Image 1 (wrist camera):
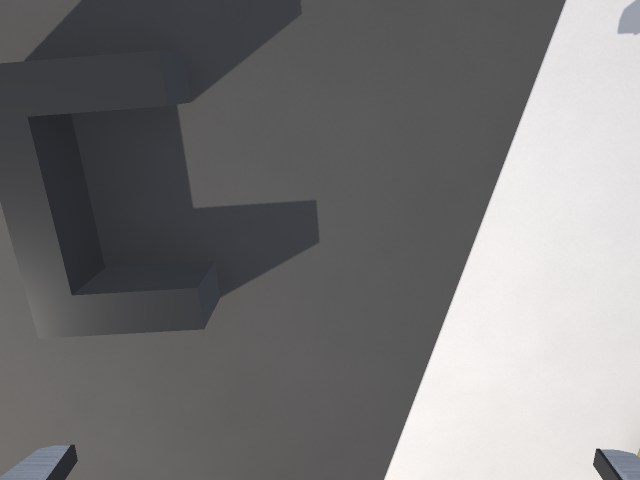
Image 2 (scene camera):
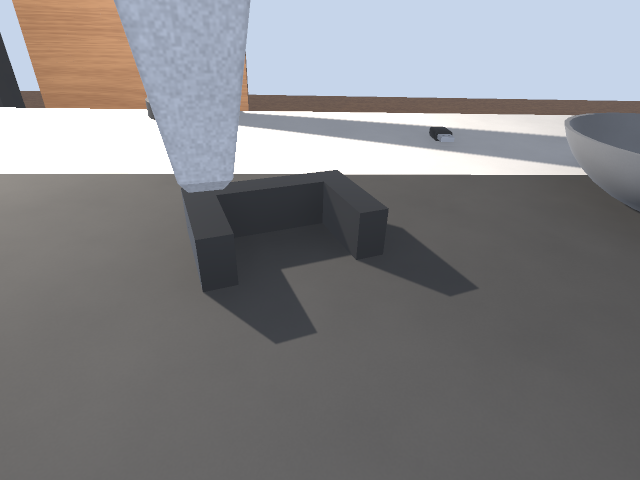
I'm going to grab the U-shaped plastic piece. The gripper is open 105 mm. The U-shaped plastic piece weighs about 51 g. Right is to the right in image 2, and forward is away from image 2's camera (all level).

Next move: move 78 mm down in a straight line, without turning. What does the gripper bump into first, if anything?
The U-shaped plastic piece
